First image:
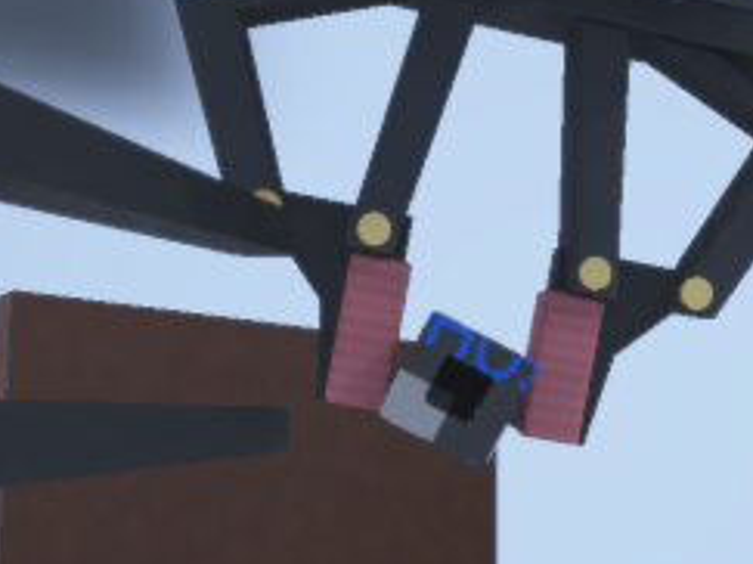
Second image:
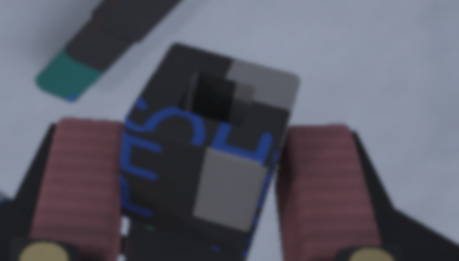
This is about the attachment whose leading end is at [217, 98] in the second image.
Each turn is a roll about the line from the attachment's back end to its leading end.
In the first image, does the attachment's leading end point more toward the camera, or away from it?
Toward
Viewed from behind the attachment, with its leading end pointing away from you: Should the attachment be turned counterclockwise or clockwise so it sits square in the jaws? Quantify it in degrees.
18° clockwise
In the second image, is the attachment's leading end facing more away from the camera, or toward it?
Toward
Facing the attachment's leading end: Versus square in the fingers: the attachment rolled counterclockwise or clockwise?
Clockwise
